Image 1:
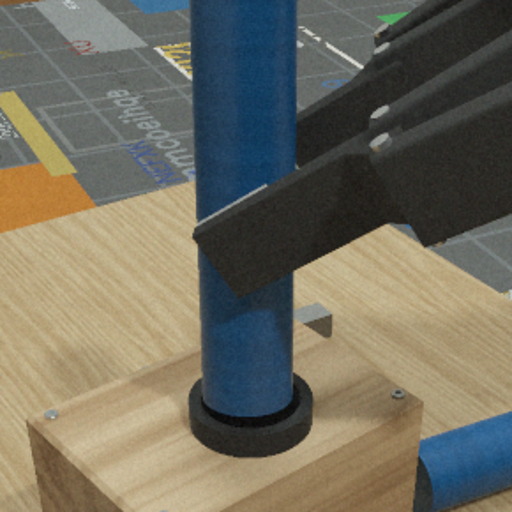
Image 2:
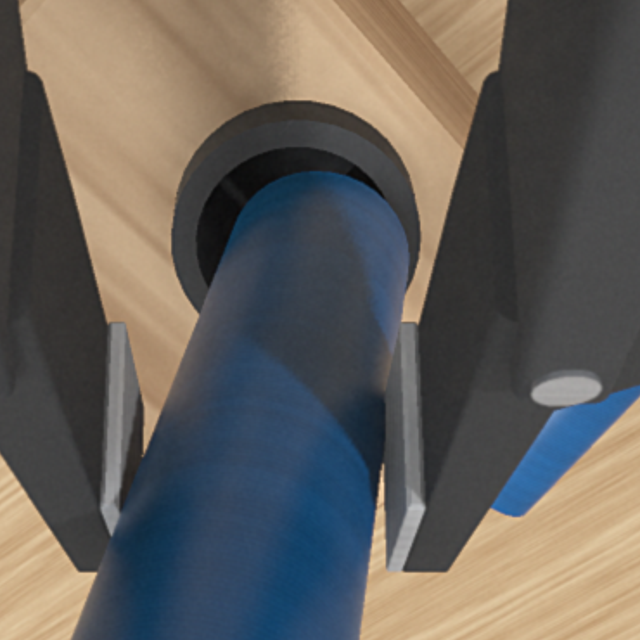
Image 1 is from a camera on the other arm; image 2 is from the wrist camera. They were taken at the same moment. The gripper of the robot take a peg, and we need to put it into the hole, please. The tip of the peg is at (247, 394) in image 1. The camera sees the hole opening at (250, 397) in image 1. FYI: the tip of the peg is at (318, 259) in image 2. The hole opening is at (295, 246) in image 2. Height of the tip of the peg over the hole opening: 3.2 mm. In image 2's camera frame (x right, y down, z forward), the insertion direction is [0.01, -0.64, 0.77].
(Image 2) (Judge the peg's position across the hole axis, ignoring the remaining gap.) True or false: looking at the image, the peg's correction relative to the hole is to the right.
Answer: False
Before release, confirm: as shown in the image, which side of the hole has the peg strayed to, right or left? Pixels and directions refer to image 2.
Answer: Right
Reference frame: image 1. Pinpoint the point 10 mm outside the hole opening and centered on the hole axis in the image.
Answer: (250, 368)
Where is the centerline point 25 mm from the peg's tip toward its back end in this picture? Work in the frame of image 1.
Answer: (246, 311)
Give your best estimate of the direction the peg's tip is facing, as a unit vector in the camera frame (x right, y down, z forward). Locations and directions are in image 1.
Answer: [-0.02, 0.86, 0.50]
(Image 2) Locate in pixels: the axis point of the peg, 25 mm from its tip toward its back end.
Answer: (295, 349)
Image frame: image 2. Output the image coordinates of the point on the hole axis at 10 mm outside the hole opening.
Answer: (296, 278)
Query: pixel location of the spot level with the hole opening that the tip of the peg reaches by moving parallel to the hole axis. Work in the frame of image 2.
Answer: (318, 249)
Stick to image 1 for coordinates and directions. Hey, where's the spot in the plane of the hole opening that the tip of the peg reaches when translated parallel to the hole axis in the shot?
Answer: (247, 404)
